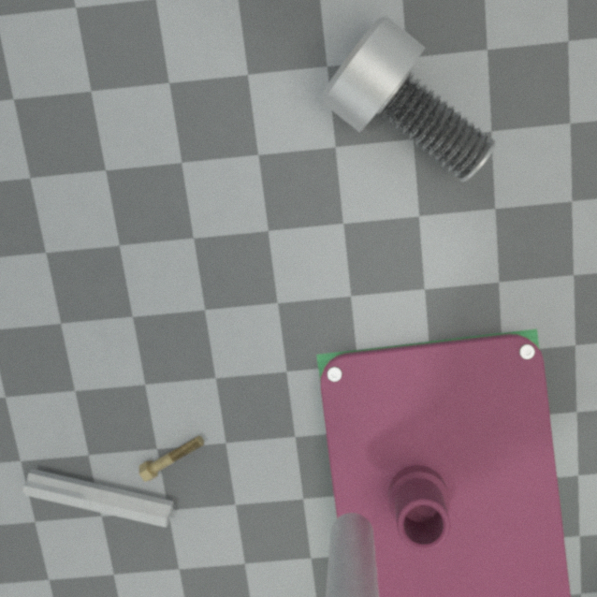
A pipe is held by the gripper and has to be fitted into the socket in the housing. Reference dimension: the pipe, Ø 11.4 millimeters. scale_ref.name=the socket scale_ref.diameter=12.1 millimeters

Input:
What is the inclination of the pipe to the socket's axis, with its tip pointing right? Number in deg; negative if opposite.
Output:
-2

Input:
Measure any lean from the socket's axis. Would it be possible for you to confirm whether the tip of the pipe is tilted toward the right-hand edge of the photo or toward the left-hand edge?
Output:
It is tilted toward the left-hand edge.

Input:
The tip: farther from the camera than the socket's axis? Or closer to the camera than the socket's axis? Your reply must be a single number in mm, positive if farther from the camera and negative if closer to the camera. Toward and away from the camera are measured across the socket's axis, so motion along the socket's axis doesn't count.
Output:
-10.1

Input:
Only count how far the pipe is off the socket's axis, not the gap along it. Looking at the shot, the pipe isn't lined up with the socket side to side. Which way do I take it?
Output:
Right

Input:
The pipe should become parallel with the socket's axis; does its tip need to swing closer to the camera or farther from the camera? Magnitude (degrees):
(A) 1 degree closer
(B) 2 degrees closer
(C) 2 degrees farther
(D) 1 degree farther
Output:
B

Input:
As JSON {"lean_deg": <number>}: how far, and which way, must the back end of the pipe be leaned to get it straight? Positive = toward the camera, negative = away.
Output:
{"lean_deg": -2}

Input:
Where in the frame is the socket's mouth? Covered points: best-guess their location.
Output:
(423, 526)

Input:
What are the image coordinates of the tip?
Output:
(351, 534)

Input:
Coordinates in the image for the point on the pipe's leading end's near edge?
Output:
(350, 512)

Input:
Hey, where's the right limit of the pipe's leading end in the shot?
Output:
(373, 532)

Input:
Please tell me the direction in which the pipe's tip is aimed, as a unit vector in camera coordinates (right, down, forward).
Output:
[0.00, 0.00, 1.00]

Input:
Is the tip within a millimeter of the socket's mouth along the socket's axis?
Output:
no

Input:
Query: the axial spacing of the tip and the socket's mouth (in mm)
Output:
24.6

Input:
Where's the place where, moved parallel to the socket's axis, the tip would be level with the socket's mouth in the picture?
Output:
(354, 496)
